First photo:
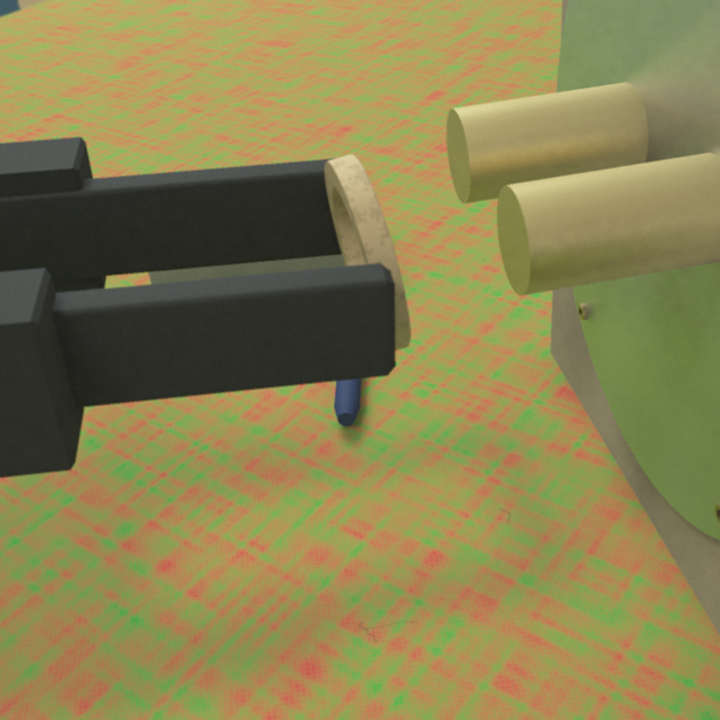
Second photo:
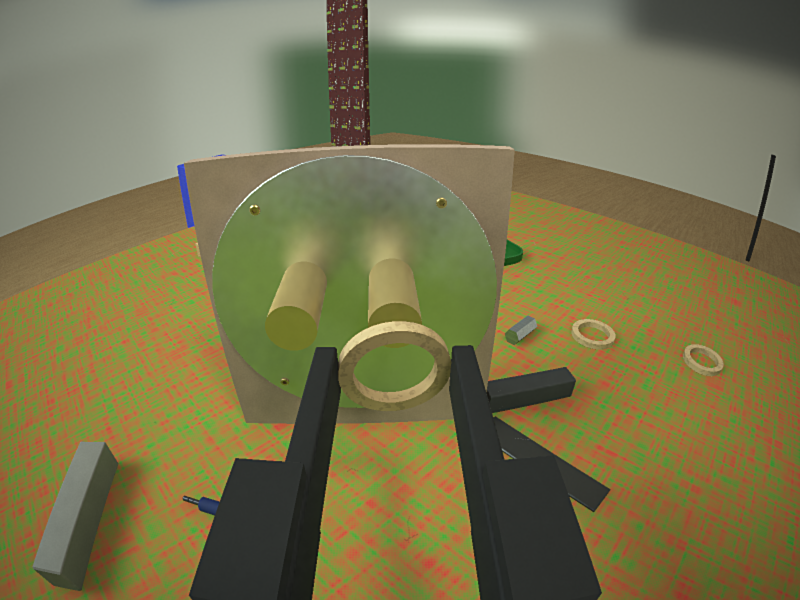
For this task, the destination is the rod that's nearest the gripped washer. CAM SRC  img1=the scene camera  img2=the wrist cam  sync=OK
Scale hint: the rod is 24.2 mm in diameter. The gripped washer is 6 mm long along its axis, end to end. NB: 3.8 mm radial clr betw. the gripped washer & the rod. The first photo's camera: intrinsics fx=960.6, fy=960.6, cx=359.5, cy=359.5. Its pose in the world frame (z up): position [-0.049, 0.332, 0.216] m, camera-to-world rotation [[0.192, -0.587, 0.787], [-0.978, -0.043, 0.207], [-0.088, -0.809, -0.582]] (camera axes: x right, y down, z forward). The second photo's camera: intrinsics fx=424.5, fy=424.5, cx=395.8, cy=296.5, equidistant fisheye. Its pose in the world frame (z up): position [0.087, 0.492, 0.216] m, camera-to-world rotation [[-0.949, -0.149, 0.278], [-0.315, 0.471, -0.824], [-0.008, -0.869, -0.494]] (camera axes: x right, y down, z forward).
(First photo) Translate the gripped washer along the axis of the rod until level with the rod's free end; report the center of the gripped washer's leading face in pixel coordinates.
(510, 230)
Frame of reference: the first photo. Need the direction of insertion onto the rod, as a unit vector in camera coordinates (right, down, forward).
[0.98, -0.17, 0.09]
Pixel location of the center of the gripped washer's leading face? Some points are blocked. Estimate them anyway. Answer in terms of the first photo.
(379, 251)
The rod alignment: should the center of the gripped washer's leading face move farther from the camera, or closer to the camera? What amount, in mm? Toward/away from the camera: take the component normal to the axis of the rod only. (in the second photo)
Farther, 1.8 mm
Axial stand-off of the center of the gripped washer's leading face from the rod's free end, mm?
29.3 mm
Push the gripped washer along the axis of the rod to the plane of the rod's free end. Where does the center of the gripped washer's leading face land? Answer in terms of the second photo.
(391, 323)
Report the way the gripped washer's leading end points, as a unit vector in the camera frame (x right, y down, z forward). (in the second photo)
[-0.12, -0.58, 0.81]
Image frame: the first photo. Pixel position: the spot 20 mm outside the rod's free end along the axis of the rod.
(423, 255)
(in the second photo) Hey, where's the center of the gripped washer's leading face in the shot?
(393, 364)
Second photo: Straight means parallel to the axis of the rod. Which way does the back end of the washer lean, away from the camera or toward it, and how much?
Away from the camera, 6 degrees.
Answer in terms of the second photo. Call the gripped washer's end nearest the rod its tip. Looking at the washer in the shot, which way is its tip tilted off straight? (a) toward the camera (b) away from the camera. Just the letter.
a
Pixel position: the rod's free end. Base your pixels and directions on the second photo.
(395, 326)
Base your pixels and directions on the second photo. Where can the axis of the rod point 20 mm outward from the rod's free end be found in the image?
(397, 353)
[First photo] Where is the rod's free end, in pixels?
(512, 241)
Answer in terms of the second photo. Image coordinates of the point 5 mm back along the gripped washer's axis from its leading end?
(395, 373)
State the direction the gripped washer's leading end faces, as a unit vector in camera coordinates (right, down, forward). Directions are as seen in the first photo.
[0.95, -0.29, 0.09]
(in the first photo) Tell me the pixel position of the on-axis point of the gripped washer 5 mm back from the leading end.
(356, 258)
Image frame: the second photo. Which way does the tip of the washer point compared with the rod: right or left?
Left
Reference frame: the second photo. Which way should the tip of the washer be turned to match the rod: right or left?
Right
